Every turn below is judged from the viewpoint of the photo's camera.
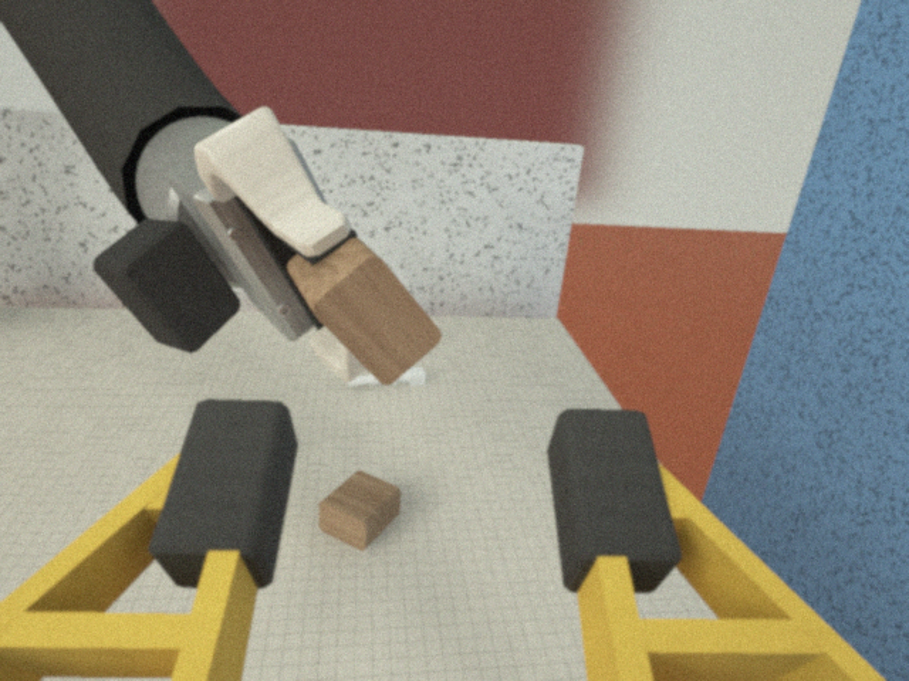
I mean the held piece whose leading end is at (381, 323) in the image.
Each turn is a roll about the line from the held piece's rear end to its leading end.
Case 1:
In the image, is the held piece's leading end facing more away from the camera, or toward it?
toward
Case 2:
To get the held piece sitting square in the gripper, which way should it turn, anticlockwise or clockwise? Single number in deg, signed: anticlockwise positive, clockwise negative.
-11
